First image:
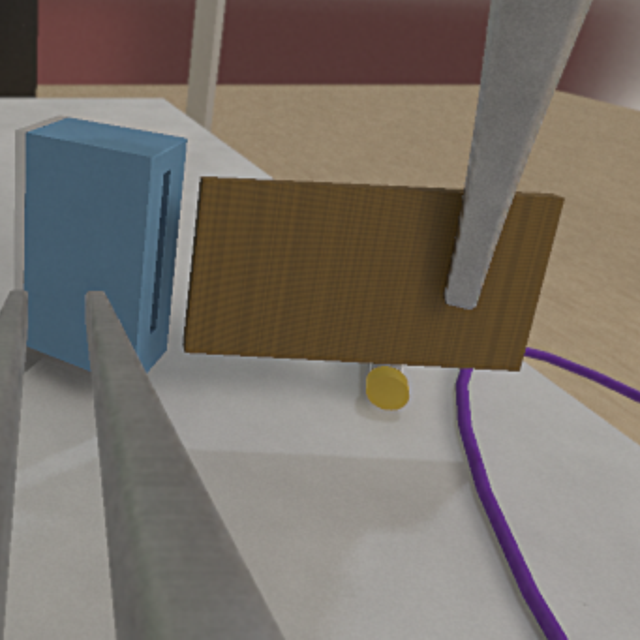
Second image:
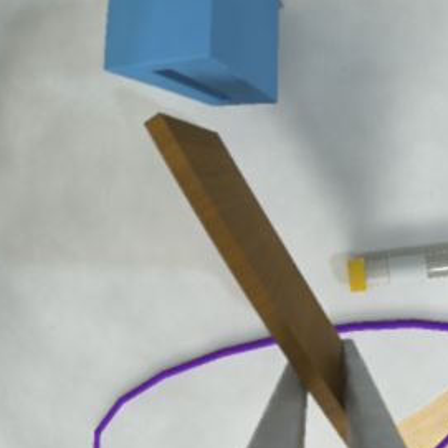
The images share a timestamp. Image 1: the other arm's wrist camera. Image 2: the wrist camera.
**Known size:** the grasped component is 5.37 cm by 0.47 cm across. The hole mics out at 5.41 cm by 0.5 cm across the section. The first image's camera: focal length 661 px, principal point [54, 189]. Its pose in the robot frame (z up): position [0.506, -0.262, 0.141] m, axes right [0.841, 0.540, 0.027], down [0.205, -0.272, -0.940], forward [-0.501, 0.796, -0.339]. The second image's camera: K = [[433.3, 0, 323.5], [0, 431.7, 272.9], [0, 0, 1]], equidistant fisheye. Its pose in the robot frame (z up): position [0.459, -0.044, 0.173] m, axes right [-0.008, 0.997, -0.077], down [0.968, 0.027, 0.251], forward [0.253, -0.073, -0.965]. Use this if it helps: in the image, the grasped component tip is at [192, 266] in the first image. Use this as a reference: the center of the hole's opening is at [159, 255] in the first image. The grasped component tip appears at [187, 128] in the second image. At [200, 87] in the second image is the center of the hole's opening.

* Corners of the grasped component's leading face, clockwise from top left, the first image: [199, 175], [202, 180], [184, 353], [182, 345]
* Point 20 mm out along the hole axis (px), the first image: [223, 272]
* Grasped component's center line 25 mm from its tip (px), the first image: [278, 271]
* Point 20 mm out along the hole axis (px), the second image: [200, 156]
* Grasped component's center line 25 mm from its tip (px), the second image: [230, 201]
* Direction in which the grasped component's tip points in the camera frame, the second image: [-0.50, -0.84, -0.19]
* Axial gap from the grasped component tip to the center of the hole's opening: 11.8 mm
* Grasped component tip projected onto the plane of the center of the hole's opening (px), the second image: [187, 88]
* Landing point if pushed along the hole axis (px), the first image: [155, 256]

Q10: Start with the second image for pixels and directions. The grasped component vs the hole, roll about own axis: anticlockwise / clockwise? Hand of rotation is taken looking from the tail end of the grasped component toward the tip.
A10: Clockwise

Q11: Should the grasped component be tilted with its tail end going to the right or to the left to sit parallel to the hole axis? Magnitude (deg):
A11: Left, 28°

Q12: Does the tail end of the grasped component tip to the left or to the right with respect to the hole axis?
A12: Right

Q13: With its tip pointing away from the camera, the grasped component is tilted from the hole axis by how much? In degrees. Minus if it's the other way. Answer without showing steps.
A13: 11

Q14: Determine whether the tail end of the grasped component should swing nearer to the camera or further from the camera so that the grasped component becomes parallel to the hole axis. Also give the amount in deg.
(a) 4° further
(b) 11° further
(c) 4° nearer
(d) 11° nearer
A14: b

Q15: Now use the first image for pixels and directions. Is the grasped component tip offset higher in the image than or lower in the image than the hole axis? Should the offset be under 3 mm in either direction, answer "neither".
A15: neither
